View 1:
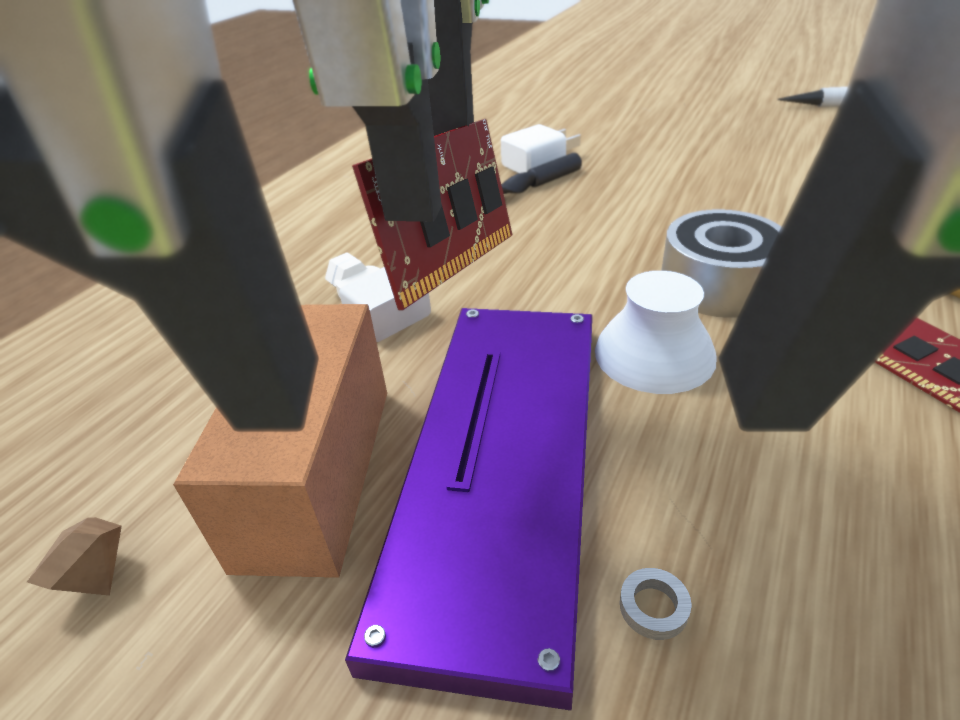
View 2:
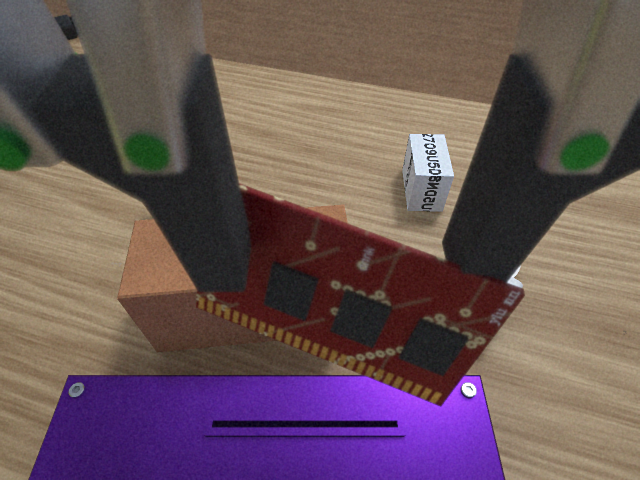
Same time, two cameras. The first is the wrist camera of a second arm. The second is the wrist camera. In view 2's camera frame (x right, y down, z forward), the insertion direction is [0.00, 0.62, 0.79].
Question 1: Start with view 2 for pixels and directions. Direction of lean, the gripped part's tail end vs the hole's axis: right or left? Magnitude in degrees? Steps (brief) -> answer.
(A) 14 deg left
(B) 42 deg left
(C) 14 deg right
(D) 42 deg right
Bottom at x=315, y=353
30 mm back along its center line: x=354, y=245
If it were straight, that would be at x=313, y=272
The difference has a component of 45.8 px right
At about 6.18 px/mm, that's 45.8 / 6.18 = 7.4 mm
Its tail end leans asin(7.4 / 30) = 14° that way, so its bottom points left
Answer: C
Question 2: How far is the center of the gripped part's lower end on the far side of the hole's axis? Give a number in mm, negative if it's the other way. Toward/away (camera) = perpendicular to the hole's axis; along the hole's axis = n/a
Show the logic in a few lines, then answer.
View 2: bottom at x=315, y=353, hole at x=305, y=424
View 1: bottom at x=462, y=268, hole at x=476, y=411
Let g be the gap along the axis, d the offset away from view 2's camera, and s the offset to the right in view 2
s ≈ 4.0 mm
In view 2 it looks 13.3 mm out along the axis: 0.26 g + 0.96 d - 0.05 s = 13.3
In view 1 it looks 37.6 mm out along the axis: 0.72 g + 0.1 d + 0.69 s = 37.6
Solving: g = 48.3 mm, d = 1.0 mm
Answer: 1.0
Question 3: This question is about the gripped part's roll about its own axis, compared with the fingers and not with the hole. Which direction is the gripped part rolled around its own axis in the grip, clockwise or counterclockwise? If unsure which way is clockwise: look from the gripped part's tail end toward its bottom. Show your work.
Across its bottom, its midline runs from x=201, y=306 to x=437, y=402
Square in the fingers, that would run from x=186, y=334 to x=434, y=370
So it's rolled about 17° clockwise
Answer: Clockwise
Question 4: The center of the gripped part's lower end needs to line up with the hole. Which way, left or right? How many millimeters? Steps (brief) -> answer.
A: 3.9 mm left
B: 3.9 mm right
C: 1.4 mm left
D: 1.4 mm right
Bottom at x=315, y=353, hole at x=305, y=424
Gap along the axis ≈ 48.4 mm
Pushed straight in, it lands at x=317, y=419
Its miss has a component of 13.1 px right
Scale that way ≈ 3.32 px/mm
Offset = 13.1 / 3.32 = 3.9 mm
Answer: A
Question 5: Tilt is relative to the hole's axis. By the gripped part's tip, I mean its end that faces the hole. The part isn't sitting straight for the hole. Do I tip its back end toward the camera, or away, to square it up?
Toward
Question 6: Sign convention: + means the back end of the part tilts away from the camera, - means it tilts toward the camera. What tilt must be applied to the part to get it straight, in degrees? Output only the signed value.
-12
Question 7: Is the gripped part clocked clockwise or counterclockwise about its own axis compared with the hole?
Clockwise
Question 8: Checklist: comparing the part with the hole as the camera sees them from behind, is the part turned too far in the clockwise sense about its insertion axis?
Yes
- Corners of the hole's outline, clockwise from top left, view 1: x=487, y=354, x=493, y=355, x=462, y=481, x=455, y=480
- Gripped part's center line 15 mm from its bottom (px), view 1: x=447, y=212
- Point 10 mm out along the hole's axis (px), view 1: x=474, y=386
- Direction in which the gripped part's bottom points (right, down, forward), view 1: [0.24, 0.88, 0.40]
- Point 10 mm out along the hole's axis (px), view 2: x=303, y=413
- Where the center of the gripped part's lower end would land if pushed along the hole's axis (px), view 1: x=474, y=402
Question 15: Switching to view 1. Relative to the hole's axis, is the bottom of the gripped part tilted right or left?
Right
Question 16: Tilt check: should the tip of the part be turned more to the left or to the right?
left
